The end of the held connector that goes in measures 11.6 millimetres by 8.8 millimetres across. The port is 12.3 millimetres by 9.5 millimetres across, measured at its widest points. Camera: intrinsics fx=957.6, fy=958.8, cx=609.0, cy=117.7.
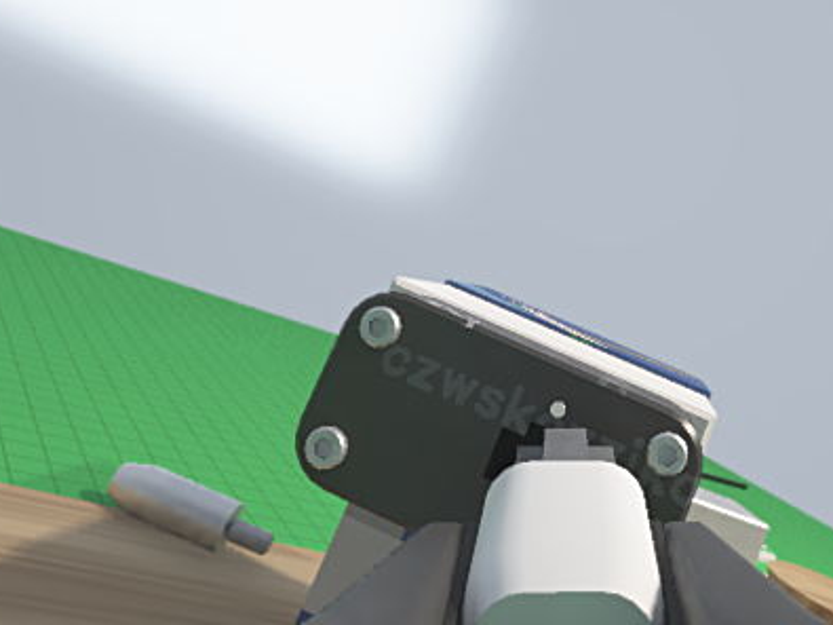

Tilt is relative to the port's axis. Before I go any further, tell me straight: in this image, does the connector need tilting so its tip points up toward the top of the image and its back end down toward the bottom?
No

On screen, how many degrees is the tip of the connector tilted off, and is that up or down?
12°, up

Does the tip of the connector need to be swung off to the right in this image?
Yes.

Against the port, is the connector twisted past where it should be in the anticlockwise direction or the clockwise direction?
anticlockwise

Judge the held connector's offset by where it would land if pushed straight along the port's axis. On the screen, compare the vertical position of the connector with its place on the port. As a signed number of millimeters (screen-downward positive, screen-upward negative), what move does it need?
+1.5 mm

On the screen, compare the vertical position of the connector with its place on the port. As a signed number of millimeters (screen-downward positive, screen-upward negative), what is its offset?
-1.5 mm

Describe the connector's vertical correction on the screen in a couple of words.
Move it down

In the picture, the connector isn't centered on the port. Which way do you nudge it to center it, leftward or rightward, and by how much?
Leftward, 5.5 mm

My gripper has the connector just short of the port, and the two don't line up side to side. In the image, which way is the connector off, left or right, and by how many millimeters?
Right, 5.5 mm

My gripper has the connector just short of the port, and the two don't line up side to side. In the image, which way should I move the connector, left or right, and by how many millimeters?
Left, 5.5 mm
